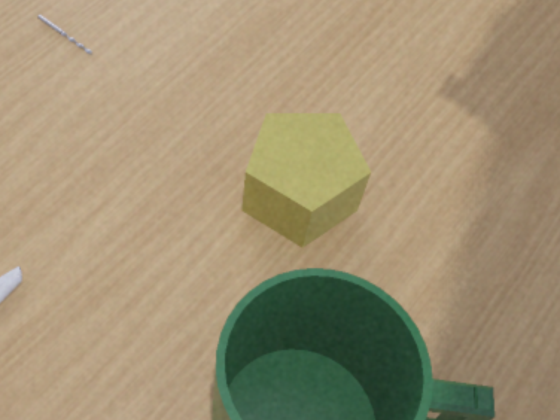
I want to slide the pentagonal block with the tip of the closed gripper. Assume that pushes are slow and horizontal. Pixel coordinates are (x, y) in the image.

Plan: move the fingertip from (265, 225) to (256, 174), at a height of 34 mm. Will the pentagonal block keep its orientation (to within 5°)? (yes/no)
no
